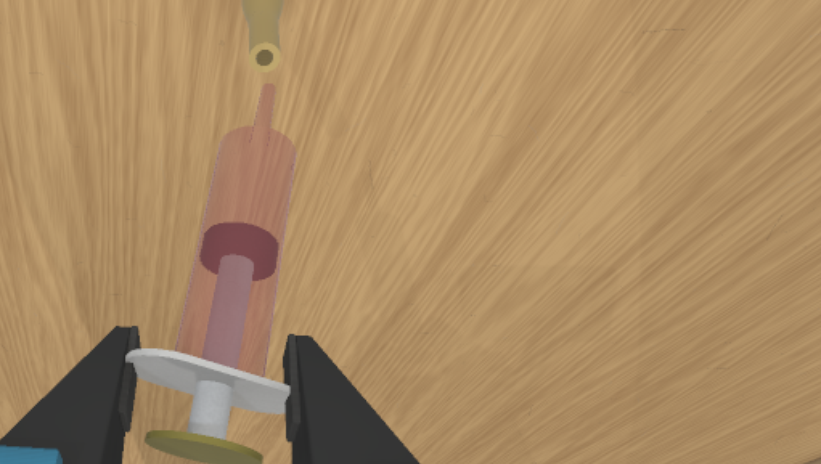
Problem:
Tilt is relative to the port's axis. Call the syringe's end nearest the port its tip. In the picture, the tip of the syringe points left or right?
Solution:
right
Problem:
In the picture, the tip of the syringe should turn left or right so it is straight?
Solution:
left
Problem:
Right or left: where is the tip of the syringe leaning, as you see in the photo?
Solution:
right
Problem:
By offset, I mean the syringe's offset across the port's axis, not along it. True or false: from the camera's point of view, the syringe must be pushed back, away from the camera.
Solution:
True
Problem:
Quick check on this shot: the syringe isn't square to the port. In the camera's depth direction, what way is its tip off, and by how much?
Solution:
Toward the camera, 12°
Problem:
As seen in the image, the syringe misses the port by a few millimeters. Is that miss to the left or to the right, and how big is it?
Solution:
To the right, 0.9 mm
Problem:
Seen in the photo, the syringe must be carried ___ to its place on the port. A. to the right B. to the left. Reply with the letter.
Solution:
B
